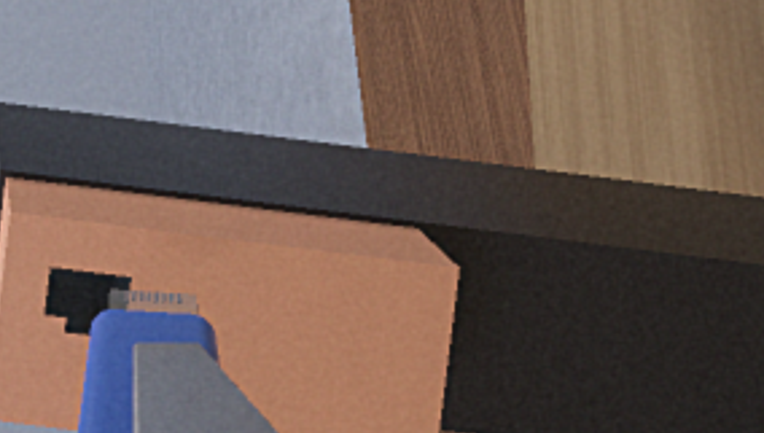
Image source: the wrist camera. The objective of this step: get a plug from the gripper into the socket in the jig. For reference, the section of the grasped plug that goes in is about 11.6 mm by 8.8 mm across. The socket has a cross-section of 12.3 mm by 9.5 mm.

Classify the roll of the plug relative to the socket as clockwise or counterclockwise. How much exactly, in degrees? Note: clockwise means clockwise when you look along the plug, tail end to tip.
7.1 deg counterclockwise
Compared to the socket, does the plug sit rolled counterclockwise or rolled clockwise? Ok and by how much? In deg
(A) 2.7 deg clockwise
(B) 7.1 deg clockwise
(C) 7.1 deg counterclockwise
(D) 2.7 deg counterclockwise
C
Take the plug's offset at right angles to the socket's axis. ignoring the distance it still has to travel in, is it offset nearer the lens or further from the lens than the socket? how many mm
nearer the lens, 0.9 mm
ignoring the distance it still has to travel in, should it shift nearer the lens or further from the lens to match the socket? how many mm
further from the lens, 0.9 mm
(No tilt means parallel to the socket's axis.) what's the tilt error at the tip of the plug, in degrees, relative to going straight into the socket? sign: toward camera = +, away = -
-5.1°
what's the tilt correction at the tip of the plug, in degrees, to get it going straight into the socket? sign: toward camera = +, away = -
+5.1°
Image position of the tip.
(152,315)
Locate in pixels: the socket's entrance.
(87,296)
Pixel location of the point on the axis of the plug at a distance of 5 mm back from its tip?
(152,329)
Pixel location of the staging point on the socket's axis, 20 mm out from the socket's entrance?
(103,356)
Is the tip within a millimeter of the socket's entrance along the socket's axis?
No
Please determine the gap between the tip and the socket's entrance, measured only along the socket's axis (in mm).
14.8
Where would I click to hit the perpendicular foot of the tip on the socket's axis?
(99,339)
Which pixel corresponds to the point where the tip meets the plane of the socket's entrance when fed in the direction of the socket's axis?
(137,274)
